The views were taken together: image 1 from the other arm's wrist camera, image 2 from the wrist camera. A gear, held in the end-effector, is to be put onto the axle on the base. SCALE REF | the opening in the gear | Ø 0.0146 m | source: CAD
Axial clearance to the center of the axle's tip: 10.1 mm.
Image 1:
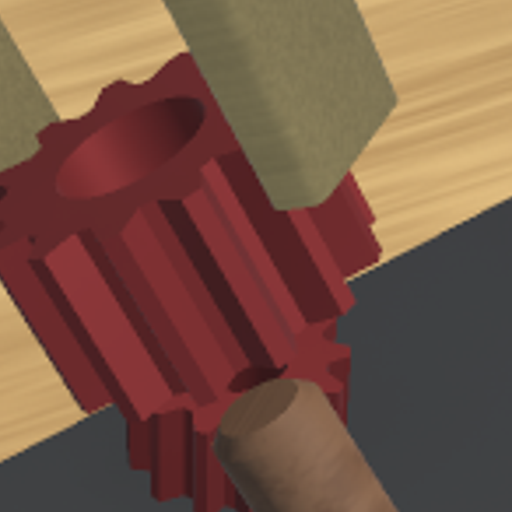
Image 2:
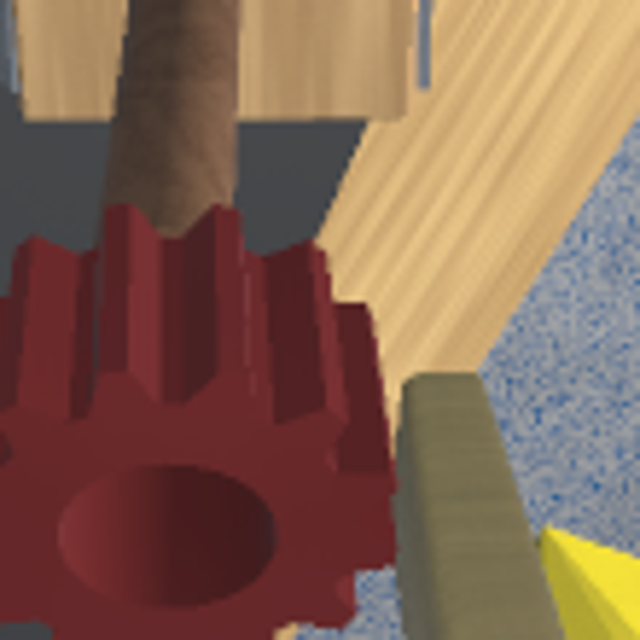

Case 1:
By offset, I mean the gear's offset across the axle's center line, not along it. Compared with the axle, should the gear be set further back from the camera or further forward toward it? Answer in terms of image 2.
Further back

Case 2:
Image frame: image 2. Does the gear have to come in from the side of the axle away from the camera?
No

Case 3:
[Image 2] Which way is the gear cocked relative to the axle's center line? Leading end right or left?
left

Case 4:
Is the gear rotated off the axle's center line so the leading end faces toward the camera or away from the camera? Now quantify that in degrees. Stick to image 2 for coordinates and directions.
0°
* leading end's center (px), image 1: (222, 307)
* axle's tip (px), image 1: (258, 407)
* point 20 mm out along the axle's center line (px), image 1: (146, 232)
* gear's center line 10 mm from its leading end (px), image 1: (170, 217)
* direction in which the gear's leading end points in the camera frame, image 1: [0.45, 0.74, 0.50]
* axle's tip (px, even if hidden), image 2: (158, 298)
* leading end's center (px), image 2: (167, 367)
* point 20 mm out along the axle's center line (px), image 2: (141, 476)
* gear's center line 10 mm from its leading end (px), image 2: (167, 461)
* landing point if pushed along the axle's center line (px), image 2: (174, 283)
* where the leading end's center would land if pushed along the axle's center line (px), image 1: (277, 394)

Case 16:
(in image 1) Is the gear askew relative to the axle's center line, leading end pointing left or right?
left

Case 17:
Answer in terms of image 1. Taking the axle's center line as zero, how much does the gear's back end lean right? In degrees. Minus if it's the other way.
2
